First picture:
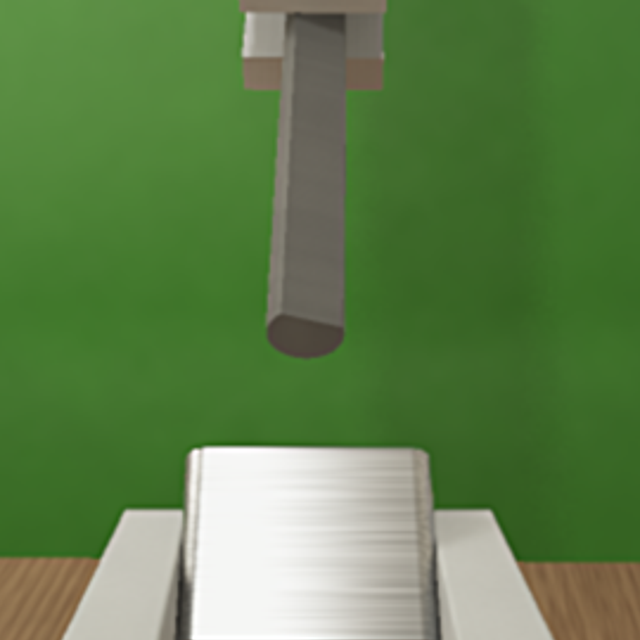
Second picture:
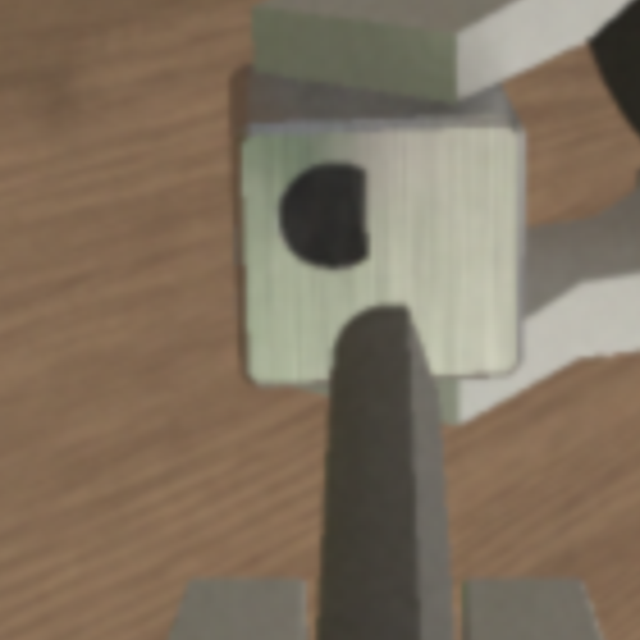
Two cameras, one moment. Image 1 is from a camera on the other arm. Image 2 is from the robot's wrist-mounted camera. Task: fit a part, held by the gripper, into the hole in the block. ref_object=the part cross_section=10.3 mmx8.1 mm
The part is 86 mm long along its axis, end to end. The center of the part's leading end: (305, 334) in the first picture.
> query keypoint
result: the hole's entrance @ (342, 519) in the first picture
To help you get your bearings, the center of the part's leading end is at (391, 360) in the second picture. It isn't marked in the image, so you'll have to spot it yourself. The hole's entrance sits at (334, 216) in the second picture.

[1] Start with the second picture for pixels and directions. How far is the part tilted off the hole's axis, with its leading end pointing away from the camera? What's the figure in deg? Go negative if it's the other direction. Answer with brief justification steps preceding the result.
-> If it were straight, the part would be seen about 23° from end-on
It's seen about 21° from end-on
Its rear end leans 23 - 21 = 2° toward the camera, so its leading end points away from the camera
=> 2
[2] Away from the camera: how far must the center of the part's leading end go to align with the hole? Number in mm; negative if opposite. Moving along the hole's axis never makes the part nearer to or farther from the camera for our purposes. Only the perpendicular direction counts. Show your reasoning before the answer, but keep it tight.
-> The second picture: leading end at (391, 360), hole at (334, 216)
The first picture: leading end at (305, 334), hole at (342, 519)
Let g be the gap along the axis, d the offset away from the second picture's camera, and s the offset to the right in the second picture
s ≈ 2.5 mm
In the second picture it looks 12.9 mm out along the axis: 0.32 g + 0.95 d - 0.02 s = 12.9
In the first picture it looks 24.0 mm out along the axis: 0.89 g + 0.09 d + 0.44 s = 24.0
Solving: g = 25.2 mm, d = 5.1 mm
=> -5.1
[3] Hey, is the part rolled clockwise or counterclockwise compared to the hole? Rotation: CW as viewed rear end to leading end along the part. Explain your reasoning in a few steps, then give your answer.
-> Across its leading end, its midline runs from (346, 374) to (436, 346)
Matched to the hole, that would run from (343, 360) to (438, 359)
So it's rolled about 17° counterclockwise
=> counterclockwise
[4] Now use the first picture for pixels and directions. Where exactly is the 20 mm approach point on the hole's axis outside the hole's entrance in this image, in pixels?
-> (340, 380)
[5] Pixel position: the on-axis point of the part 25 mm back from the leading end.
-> (309, 201)
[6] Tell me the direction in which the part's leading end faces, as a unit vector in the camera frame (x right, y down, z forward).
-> [-0.02, 0.76, -0.64]
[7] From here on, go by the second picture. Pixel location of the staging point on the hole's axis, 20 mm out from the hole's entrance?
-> (347, 290)
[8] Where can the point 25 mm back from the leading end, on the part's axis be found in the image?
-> (392, 479)
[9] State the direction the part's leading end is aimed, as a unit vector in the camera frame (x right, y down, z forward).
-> [0.01, -0.28, 0.96]
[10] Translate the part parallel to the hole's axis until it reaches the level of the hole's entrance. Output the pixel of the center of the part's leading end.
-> (369, 260)
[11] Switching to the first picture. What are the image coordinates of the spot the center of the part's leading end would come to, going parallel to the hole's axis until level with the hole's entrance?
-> (305, 506)
